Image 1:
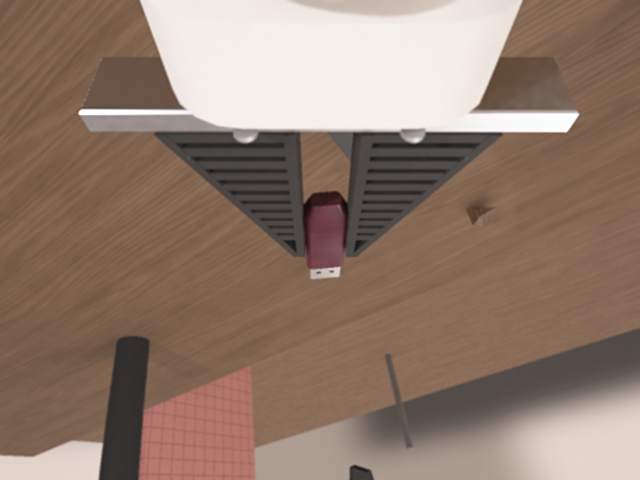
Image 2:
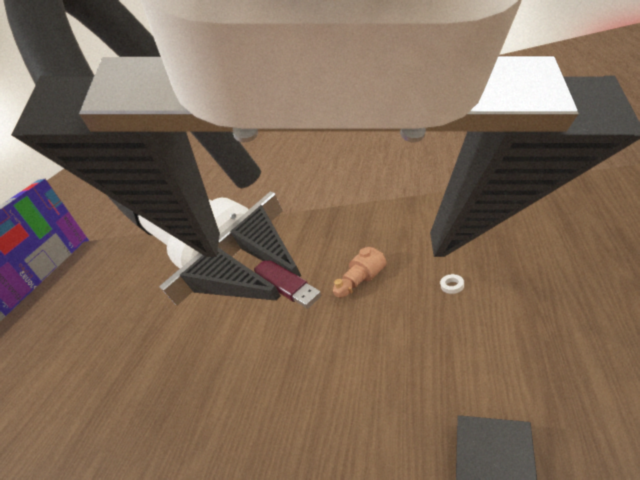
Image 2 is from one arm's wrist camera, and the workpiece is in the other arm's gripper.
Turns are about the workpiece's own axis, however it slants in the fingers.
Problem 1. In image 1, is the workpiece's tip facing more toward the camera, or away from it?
Away
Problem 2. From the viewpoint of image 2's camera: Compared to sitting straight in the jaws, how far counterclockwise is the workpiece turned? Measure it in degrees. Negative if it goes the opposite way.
-6
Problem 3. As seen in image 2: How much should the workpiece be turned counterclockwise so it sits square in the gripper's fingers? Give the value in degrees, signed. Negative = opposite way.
+6
